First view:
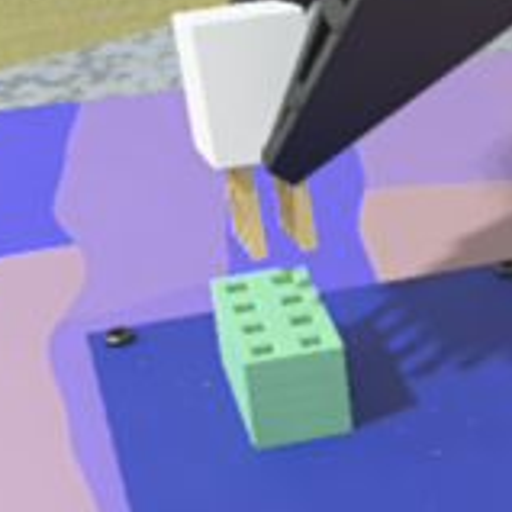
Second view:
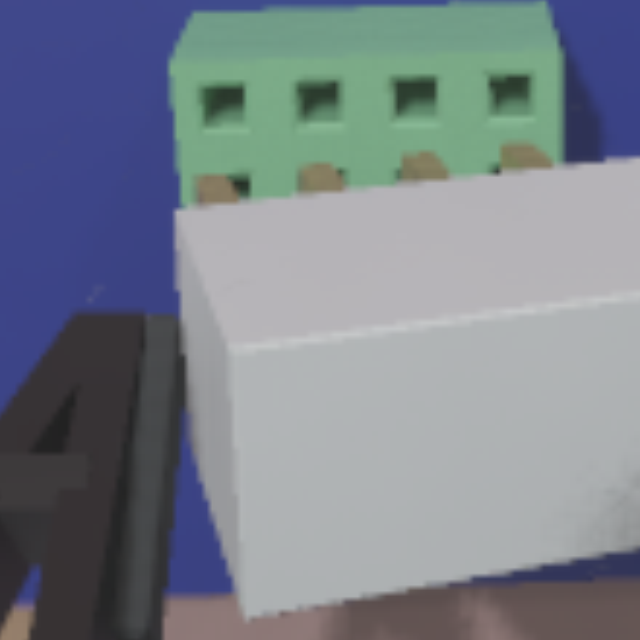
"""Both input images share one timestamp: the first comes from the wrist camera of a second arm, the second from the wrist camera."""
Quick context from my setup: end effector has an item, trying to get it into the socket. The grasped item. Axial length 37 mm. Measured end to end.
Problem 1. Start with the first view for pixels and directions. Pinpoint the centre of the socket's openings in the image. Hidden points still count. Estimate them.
(274, 312)

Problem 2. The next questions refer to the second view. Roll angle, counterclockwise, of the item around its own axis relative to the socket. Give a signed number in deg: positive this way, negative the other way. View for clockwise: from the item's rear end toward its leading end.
-1.1

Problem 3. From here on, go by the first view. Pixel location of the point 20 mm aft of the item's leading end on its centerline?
(253, 118)

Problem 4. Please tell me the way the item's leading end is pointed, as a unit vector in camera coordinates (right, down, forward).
[0.13, 0.94, 0.32]

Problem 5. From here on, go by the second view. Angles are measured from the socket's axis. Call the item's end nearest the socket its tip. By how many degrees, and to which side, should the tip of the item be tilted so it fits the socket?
15.2° to the right

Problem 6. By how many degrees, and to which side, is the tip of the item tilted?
15.2° to the left

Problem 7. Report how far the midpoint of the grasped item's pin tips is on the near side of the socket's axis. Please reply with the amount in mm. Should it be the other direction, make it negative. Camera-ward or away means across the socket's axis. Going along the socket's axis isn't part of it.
-1.5

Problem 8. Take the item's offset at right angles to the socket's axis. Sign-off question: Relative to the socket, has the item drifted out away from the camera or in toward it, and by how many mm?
Out away from the camera, 1.5 mm

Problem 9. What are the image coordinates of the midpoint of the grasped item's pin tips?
(368, 221)

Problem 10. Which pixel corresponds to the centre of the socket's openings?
(369, 148)

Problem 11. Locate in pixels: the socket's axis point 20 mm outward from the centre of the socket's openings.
(363, 241)

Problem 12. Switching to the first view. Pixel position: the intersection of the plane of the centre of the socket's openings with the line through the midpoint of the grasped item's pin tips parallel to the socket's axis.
(283, 310)

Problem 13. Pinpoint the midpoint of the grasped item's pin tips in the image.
(274, 241)

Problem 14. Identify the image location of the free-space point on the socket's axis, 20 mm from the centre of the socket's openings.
(259, 201)

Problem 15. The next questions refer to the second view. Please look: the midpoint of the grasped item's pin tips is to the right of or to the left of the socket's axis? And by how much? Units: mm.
0.3 mm right

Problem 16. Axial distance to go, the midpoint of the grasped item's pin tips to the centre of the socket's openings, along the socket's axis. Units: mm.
12.5 mm

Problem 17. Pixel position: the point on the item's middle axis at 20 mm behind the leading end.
(441, 326)

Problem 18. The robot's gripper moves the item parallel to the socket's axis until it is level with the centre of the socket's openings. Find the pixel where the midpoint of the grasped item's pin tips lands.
(371, 165)

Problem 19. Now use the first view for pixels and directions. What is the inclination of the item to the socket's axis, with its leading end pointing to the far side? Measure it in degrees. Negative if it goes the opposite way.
-15.1

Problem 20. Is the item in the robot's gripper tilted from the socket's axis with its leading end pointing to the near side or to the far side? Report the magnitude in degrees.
15.1 degrees to the near side

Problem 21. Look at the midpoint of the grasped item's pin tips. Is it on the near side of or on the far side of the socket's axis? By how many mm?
0.3 mm to the far side
